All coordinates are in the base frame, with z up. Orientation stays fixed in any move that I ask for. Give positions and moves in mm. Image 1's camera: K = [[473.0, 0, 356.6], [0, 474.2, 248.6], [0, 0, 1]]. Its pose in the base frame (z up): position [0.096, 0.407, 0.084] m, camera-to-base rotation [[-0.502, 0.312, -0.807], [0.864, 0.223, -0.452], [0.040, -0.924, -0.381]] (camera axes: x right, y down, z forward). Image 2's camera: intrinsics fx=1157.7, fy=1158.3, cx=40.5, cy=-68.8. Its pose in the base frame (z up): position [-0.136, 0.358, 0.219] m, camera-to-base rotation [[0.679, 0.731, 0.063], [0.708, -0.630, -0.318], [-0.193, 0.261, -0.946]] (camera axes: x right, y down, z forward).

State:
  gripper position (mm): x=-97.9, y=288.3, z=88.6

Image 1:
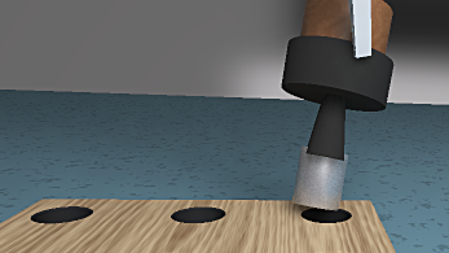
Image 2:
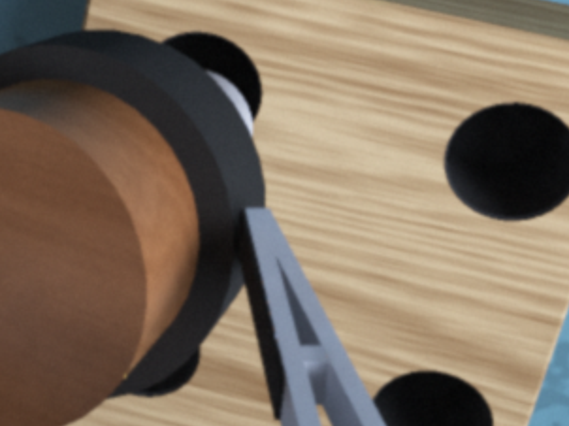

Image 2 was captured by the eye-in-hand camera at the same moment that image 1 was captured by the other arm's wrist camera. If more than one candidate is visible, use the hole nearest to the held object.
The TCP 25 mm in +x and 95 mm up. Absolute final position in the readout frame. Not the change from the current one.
x=-72.9, y=288.3, z=183.6
